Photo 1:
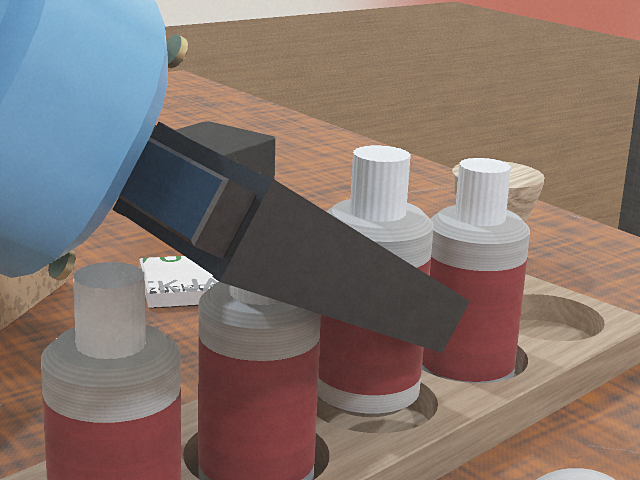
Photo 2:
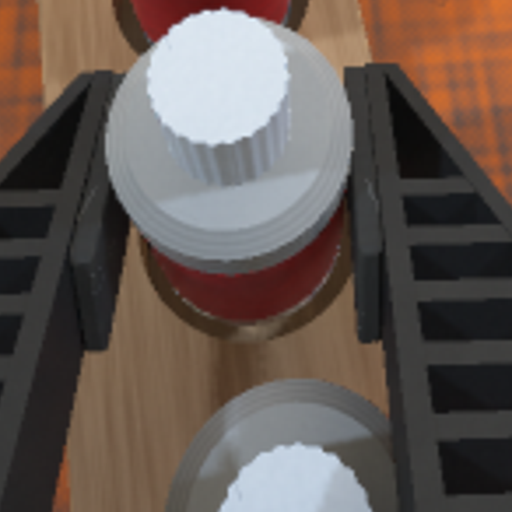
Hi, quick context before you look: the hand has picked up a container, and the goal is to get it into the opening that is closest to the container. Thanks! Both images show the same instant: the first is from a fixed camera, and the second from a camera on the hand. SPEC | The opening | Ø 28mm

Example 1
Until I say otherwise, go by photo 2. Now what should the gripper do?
It's lined up and straight, so guide it straight in.
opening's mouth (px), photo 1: [371, 399]
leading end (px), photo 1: [365, 395]
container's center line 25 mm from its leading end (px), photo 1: [373, 285]
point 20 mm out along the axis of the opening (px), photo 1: [377, 312]
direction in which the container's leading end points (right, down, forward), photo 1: [-0.05, 0.93, 0.36]
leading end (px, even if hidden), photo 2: [250, 229]
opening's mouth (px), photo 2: [250, 218]
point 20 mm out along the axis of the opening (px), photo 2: [241, 174]
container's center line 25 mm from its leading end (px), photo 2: [238, 172]
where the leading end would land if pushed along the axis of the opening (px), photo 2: [251, 232]
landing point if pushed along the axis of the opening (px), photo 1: [365, 401]
